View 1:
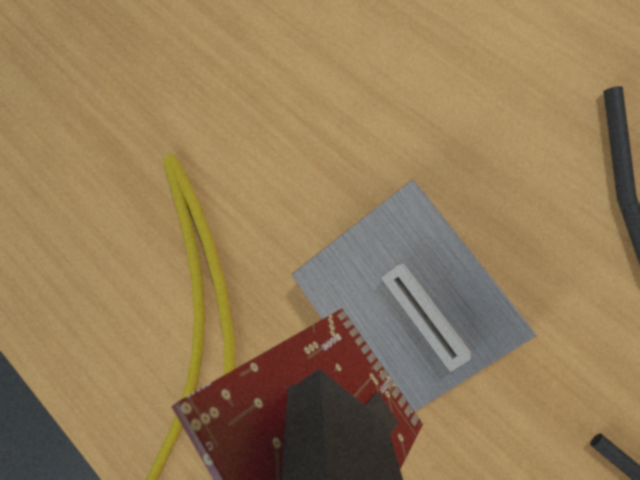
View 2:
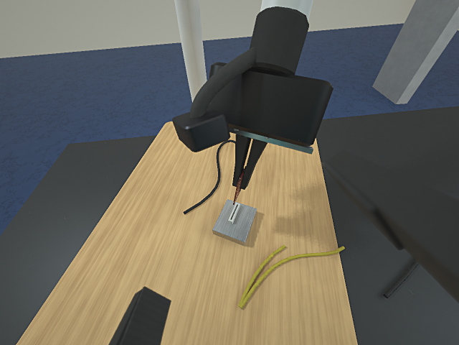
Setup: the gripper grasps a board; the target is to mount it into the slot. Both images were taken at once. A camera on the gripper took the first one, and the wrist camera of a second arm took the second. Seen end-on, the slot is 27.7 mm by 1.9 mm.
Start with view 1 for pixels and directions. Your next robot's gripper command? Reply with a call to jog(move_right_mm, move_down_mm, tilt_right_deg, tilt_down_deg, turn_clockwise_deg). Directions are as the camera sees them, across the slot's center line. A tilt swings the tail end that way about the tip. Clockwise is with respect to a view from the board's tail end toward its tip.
jog(4.9, -3.3, 7, -5, 0)

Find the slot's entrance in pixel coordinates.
(424, 317)

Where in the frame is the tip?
(378, 365)

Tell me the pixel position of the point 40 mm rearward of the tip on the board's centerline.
(280, 470)

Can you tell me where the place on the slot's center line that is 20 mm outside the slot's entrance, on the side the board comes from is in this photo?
(416, 329)

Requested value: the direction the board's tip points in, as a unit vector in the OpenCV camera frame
[0.43, -0.08, 0.90]

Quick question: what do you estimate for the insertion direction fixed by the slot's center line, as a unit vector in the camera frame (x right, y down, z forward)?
[0.32, 0.01, 0.95]

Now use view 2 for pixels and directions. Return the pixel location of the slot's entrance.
(234, 211)

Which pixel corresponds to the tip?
(237, 196)

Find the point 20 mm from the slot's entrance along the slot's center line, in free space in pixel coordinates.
(233, 204)

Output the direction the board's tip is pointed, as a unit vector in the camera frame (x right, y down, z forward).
[-0.08, 0.62, 0.78]

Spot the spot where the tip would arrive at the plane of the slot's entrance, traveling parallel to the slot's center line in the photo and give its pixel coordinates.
(237, 213)

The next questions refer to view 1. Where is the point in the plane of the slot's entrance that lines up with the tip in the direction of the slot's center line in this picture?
(407, 327)
